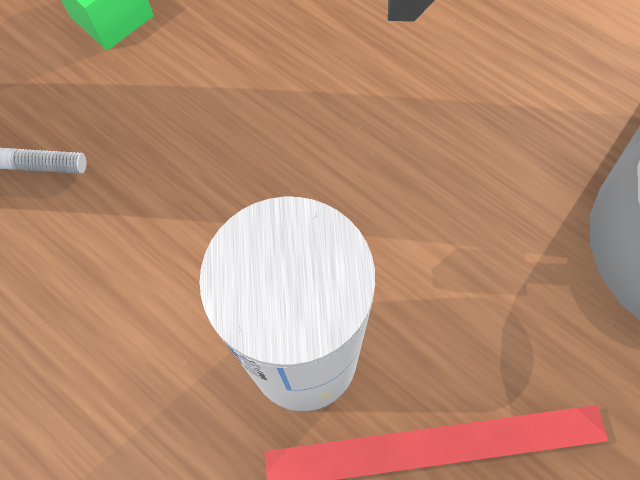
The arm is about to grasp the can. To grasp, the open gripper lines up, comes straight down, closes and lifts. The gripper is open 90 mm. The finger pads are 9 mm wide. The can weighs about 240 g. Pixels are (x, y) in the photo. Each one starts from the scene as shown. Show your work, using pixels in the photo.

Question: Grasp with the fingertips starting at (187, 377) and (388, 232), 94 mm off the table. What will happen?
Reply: Way in: clear.
The fingers overlap it by 40 mm from their tips.
Width at the pads: 52 mm
Once gripped, the pads press on it head-on.
Weight: about 240 g
Center of mass: (297, 326), 3 mm horizontally from the middle of where it's gripped
The pads can hold that.
Answer: It's held firmly, and lifts cleanly.

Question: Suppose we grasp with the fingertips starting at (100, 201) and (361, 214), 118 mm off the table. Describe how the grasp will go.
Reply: Way in: clear.
The fingers overlap it by 16 mm from their tips.
They only catch its edge, so the first finger pushes it aside.
Answer: A finger catches its edge, and pushes it aside.

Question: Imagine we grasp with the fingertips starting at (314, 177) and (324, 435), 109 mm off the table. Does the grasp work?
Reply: Way in: clear.
The fingers overlap it by 25 mm from their tips.
Width at the pads: 52 mm
Once gripped, the pads press on it about 5° from head-on.
Weight: about 240 g
Center of mass: (297, 326), 9 mm horizontally from the middle of where it's gripped
The pads can hold that.
Answer: Yes.

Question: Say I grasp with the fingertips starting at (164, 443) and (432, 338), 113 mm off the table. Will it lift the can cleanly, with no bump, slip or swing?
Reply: Way in: clear.
The fingers overlap it by 21 mm from their tips.
They meet a corner or a slope.
That's too steep for friction to hold.
Answer: No.

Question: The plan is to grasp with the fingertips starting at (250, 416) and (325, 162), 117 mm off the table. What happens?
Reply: Way in: clear.
The fingers overlap it by 17 mm from their tips.
Width at the pads: 52 mm
Once gripped, the pads press on it head-on.
Weight: about 240 g
Center of mass: (297, 326), 1 mm horizontally from the middle of where it's gripped
The pads can hold that.
Answer: It's held firmly, and lifts cleanly.

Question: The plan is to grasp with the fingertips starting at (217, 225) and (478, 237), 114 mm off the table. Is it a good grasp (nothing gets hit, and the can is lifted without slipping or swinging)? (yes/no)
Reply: Way in: clear.
The fingers overlap it by 20 mm from their tips.
They meet a corner or a slope.
That's too steep for friction to hold.
Answer: no

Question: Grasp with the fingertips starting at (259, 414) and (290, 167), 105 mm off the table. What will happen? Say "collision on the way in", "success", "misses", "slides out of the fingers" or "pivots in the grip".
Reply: Way in: clear.
The fingers overlap it by 29 mm from their tips.
Width at the pads: 53 mm
Once gripped, the pads press on it about 5° from head-on.
Weight: about 240 g
Center of mass: (297, 326), 7 mm horizontally from the middle of where it's gripped
The pads can hold that.
Answer: success

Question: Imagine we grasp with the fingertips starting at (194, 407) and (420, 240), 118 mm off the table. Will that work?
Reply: Way in: clear.
The fingers overlap it by 16 mm from their tips.
Width at the pads: 51 mm
Once gripped, the pads press on it about 15° from head-on.
Weight: about 240 g
Center of mass: (297, 326), 12 mm horizontally from the middle of where it's gripped
The pads can hold that.
Answer: Yes
